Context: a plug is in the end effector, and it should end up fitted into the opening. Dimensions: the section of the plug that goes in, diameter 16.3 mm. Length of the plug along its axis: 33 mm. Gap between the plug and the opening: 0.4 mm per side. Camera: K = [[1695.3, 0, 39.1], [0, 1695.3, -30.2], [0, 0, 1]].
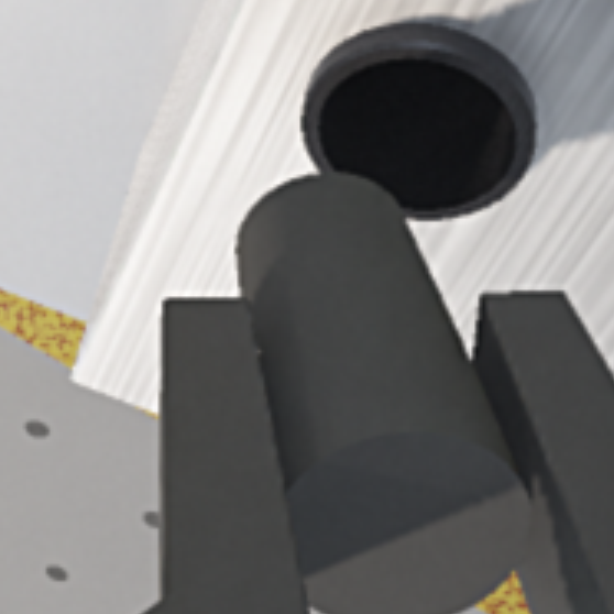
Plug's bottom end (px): [321, 245]
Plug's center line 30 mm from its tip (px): [393, 505]
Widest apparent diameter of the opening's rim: 200 px
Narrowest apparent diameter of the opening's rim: 150 px
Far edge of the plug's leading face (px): [316, 315]
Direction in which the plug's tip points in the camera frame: [-0.01, -0.44, 0.90]
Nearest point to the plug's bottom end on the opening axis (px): [405, 228]
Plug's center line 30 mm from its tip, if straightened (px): [272, 541]
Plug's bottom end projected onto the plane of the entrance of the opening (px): [337, 154]

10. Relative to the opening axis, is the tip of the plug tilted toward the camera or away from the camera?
Away

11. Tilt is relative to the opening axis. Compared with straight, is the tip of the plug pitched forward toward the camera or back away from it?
The tip is pitched back away from the camera.

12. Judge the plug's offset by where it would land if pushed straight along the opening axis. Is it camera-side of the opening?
No.

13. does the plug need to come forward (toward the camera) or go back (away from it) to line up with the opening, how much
forward, 3.4 mm
